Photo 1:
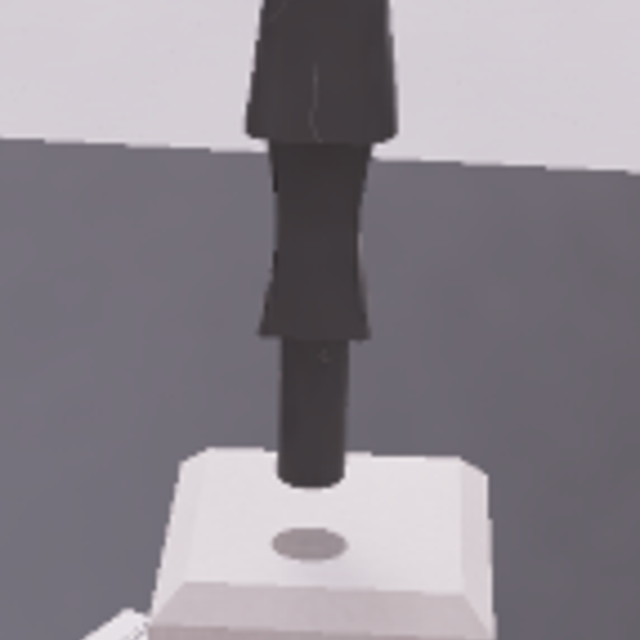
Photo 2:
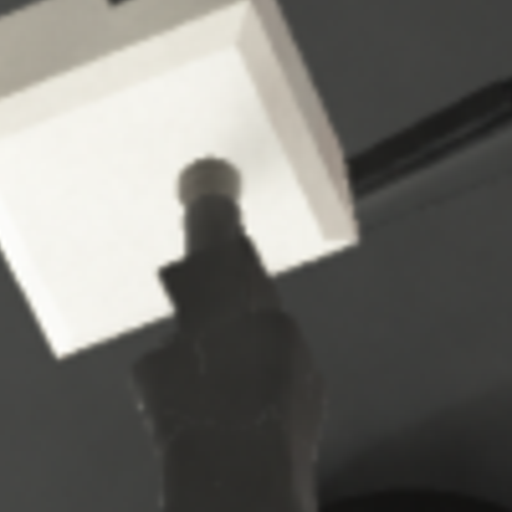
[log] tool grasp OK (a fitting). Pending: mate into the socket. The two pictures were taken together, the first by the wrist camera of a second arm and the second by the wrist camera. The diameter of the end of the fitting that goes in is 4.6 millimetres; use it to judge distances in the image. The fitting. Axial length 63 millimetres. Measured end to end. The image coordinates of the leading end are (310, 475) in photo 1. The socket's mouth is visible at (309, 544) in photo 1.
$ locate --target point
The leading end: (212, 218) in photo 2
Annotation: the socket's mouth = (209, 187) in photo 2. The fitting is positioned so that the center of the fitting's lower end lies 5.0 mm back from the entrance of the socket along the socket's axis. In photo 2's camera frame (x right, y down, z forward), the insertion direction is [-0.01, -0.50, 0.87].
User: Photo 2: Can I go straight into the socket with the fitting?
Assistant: Yes. It's lined up and straight, so guide it straight in.
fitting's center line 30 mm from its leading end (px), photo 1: (325, 25)
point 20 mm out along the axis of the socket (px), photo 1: (319, 260)
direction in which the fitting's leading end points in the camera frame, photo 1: [0.00, 0.89, 0.46]
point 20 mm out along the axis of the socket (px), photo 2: (221, 316)
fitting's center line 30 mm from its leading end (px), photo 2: (232, 428)
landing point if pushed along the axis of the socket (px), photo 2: (210, 188)
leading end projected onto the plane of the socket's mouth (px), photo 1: (308, 544)
